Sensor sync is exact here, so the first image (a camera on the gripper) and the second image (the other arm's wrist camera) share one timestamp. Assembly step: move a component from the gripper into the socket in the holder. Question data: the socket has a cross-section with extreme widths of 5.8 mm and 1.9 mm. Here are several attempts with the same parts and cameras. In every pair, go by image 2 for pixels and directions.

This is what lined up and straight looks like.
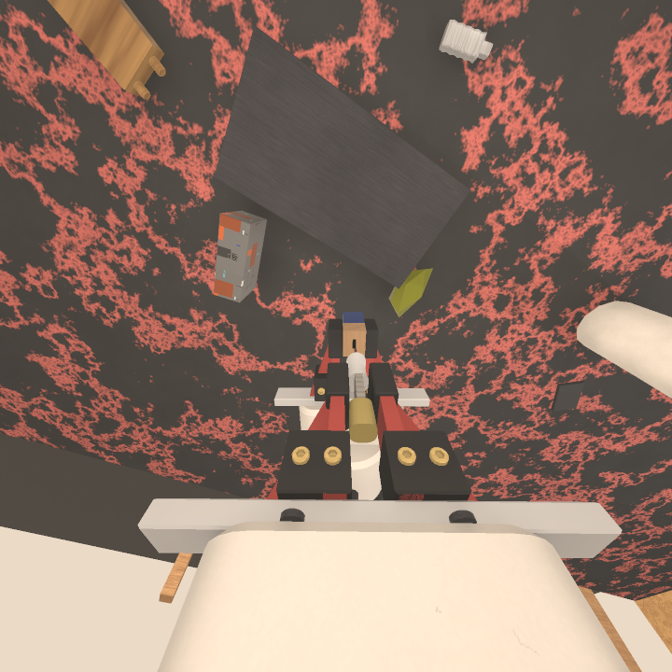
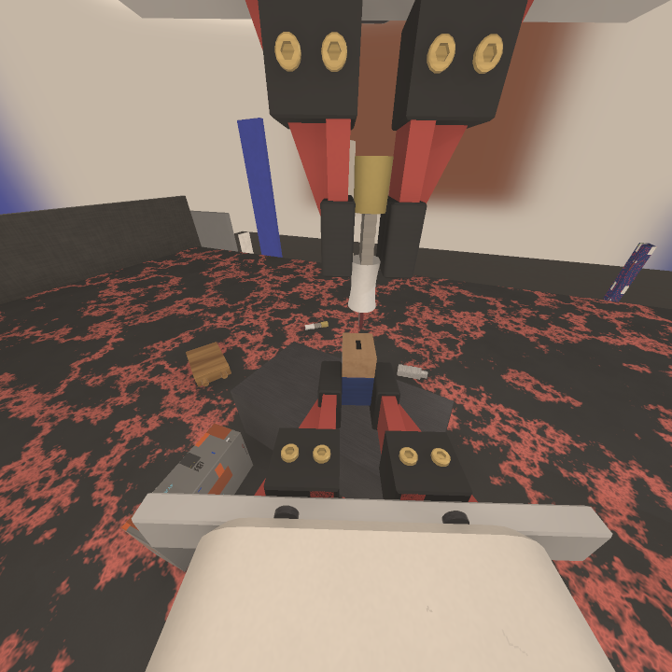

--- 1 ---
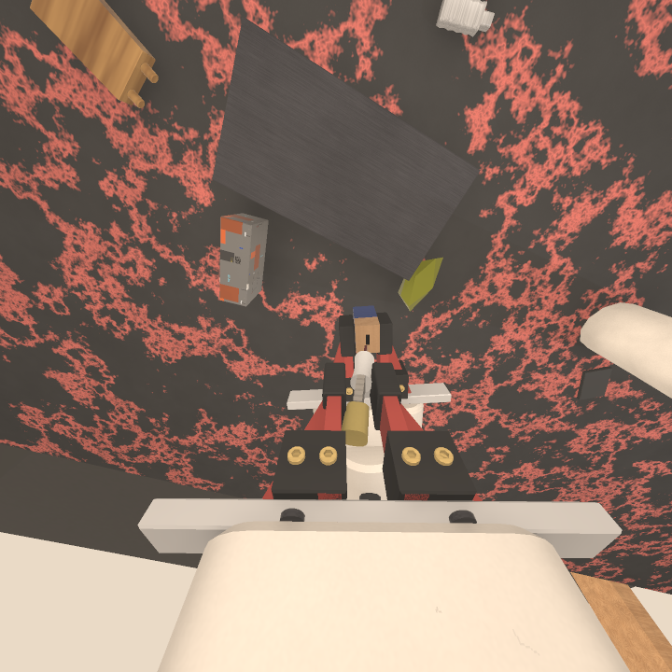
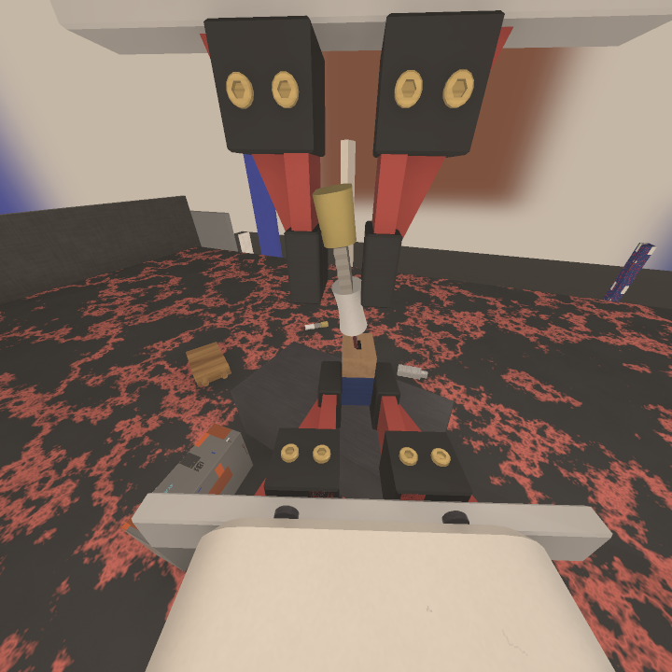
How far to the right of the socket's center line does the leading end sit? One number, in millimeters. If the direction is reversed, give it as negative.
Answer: -0.9
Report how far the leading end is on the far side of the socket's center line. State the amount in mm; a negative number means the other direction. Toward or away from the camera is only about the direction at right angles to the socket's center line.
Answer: -3.4
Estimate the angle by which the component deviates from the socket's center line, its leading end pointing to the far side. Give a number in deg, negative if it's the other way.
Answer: 7
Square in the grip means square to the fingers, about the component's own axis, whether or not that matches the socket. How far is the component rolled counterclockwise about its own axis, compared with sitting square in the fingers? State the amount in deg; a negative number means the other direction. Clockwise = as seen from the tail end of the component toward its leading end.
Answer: 3
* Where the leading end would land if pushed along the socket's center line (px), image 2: (355, 350)
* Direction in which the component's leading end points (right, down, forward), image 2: [0.17, 0.75, 0.64]

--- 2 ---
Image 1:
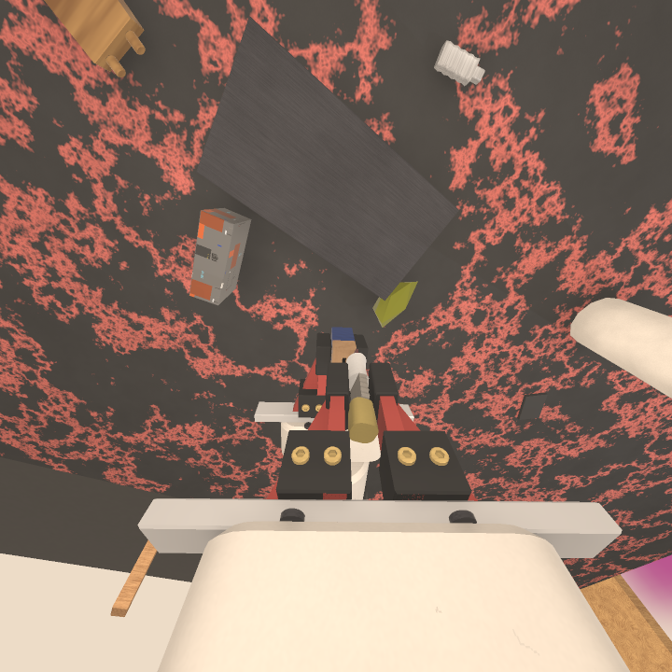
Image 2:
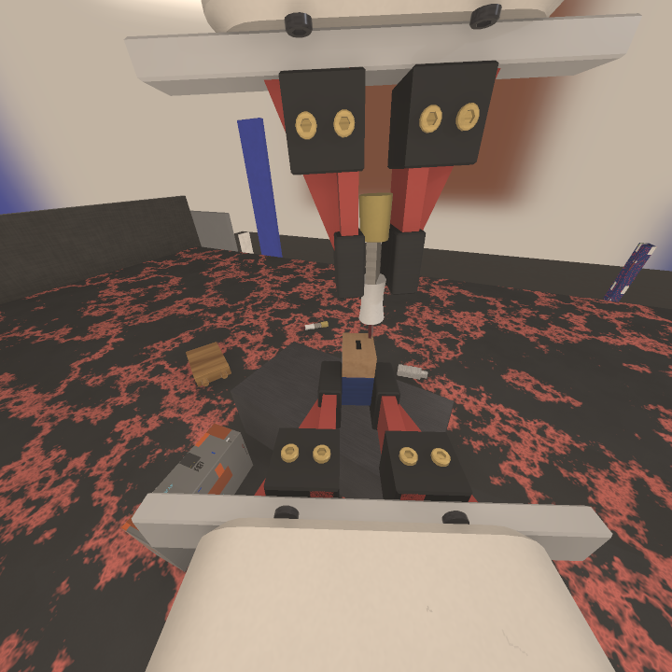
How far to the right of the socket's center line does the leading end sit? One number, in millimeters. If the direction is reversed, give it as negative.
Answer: 4.1
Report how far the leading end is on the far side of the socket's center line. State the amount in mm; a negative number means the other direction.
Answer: 6.9
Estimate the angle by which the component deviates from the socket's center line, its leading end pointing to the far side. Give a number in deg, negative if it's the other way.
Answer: 1
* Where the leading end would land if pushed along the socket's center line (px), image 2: (370, 335)
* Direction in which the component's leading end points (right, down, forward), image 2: [0.05, 0.83, 0.56]

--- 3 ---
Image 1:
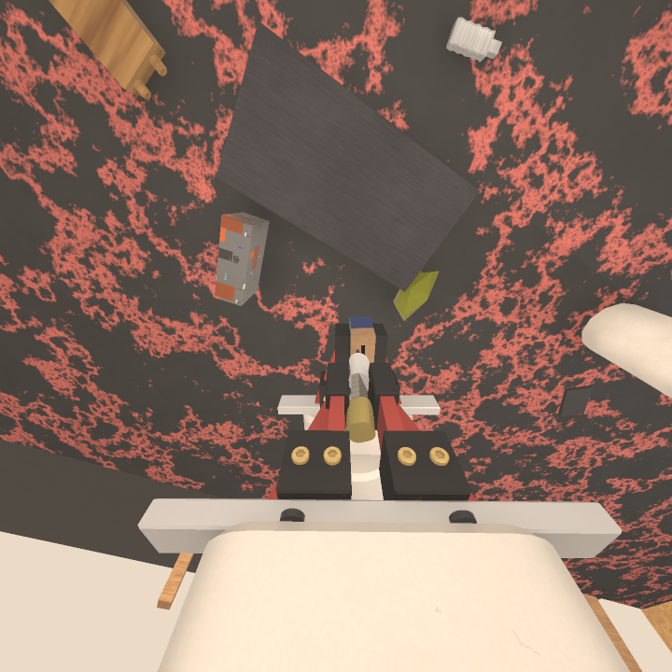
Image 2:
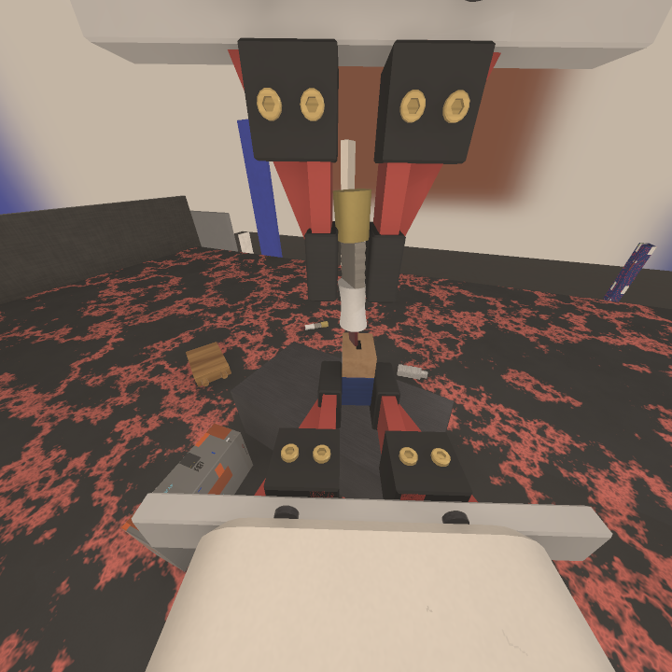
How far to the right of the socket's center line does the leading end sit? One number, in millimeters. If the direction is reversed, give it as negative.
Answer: -1.9
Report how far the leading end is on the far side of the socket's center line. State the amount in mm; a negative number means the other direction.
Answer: -0.8
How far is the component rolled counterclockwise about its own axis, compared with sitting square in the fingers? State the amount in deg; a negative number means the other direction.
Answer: 23
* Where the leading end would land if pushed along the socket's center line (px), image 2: (353, 345)
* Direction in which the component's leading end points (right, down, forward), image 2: [0.05, 0.83, 0.56]
